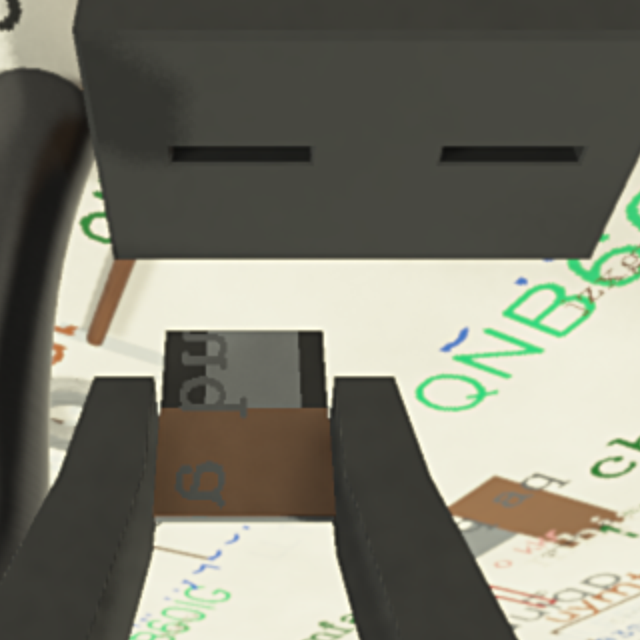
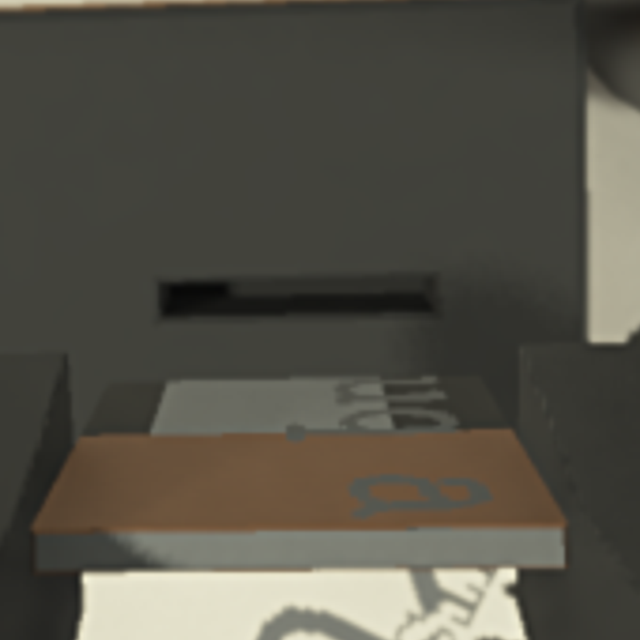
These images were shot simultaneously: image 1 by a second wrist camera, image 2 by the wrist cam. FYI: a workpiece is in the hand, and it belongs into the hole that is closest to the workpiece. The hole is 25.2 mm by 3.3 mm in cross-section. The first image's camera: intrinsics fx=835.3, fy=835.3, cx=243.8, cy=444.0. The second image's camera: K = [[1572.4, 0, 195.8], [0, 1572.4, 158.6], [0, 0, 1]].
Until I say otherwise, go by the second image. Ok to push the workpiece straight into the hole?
Yes. It's lined up and straight, so slide it straight in.
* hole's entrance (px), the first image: x=241, y=155
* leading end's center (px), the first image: x=244, y=333
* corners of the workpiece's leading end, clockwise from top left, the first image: x=165, y=329, x=323, y=329, x=322, y=338, x=166, y=338
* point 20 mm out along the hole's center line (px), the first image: x=241, y=234
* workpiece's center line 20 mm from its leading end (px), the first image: x=244, y=443
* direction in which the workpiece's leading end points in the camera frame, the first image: [0.00, -0.84, 0.54]
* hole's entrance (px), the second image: x=296, y=298
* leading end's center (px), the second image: x=293, y=394
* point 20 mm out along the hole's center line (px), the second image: x=297, y=337
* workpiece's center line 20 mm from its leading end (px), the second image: x=295, y=477
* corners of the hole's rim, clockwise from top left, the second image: x=157, y=282, x=434, y=277, x=435, y=313, x=158, y=318
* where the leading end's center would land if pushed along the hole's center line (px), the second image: x=290, y=295
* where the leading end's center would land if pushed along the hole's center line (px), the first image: x=244, y=156
